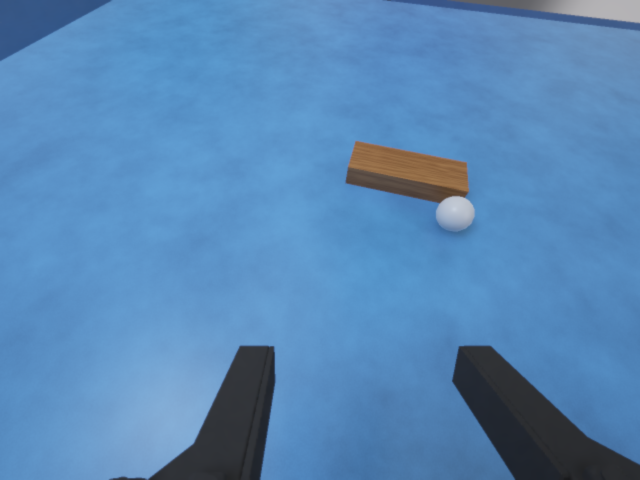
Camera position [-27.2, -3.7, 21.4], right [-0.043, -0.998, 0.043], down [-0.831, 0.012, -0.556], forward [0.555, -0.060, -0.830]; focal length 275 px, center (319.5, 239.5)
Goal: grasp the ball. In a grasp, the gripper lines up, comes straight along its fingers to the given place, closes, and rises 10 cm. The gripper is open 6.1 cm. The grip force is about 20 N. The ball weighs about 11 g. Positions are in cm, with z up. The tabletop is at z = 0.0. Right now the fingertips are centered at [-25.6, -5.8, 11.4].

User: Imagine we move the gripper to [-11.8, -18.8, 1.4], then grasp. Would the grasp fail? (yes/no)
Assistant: no

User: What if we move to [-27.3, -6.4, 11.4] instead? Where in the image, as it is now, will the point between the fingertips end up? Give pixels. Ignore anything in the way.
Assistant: [392, 423]
